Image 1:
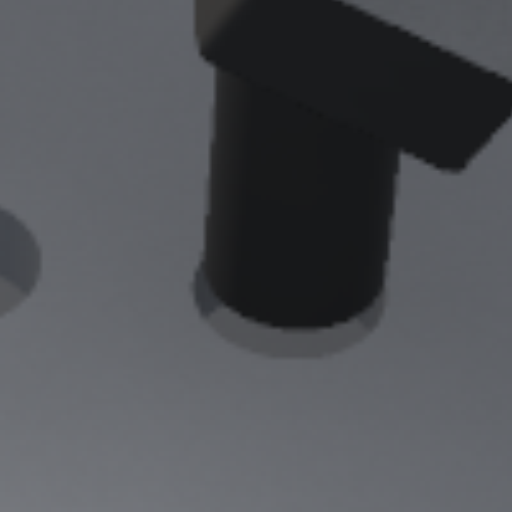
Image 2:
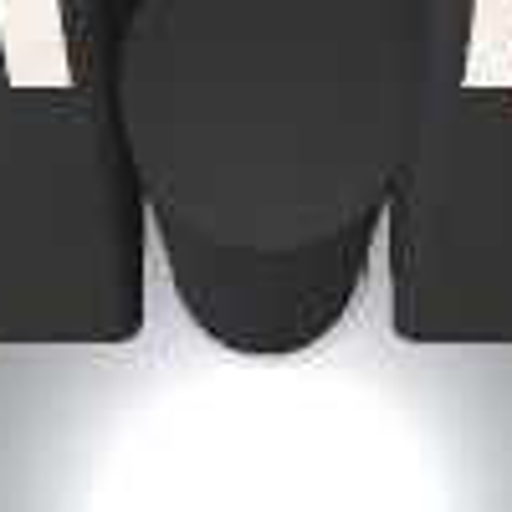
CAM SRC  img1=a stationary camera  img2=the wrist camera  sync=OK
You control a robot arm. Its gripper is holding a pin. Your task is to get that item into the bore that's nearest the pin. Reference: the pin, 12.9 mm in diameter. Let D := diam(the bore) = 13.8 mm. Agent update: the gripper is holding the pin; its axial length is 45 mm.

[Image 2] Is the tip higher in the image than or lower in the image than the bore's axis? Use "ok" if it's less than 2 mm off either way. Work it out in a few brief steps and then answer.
Tip at (266, 256), bore at (269, 264)
Gap along the axis ≈ 2.2 mm
Pushed straight in, it lands at (266, 261)
Its miss has a component of 3.2 px up in the image
Scale that way ≈ 15.53 px/mm
Offset = 3.2 / 15.53 = 0.2 mm
Answer: ok
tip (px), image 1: (294, 265)
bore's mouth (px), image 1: (289, 290)
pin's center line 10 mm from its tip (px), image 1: (304, 159)
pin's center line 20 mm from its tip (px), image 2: (266, 200)
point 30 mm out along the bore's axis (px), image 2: (270, 176)
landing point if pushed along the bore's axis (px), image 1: (292, 288)
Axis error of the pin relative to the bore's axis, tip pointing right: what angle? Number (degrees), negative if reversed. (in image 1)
0
